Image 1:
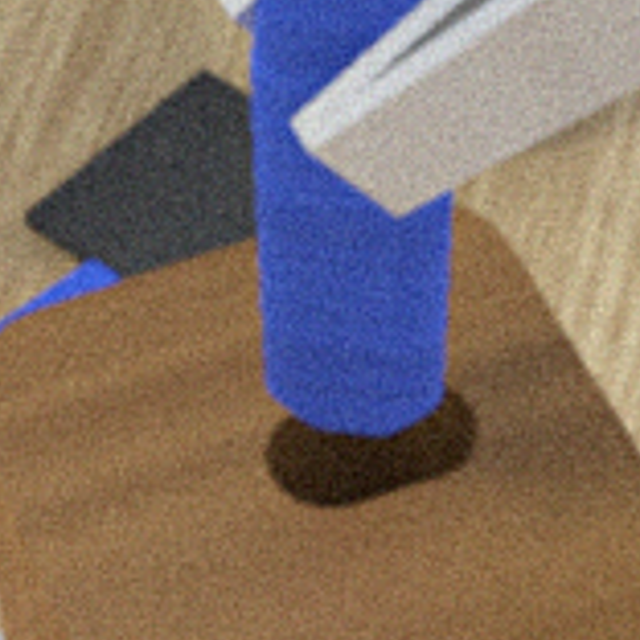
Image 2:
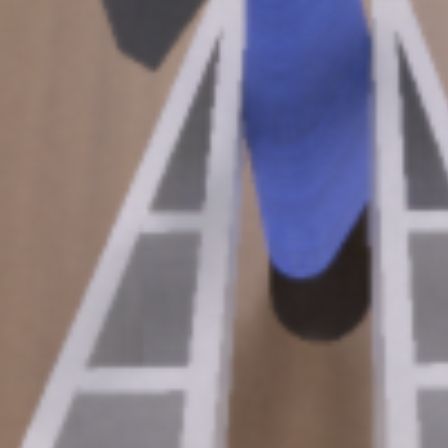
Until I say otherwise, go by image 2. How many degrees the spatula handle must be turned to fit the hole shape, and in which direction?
32° counterclockwise

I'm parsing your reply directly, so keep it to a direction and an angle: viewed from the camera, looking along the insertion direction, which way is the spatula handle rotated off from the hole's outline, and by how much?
clockwise 32°

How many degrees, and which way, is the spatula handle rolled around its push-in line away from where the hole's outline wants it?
32° clockwise.

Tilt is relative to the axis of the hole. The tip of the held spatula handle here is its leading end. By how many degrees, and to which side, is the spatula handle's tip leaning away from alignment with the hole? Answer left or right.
2 degrees, right

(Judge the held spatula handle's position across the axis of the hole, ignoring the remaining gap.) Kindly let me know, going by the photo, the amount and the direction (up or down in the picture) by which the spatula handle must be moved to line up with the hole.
Down, 2 mm

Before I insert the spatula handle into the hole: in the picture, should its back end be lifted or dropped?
Dropped

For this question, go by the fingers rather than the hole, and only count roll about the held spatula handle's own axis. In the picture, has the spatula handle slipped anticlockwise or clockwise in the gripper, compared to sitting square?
clockwise

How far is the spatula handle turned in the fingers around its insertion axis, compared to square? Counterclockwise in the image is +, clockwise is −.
-32°

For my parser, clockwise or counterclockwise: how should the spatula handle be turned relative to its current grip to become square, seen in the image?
counterclockwise
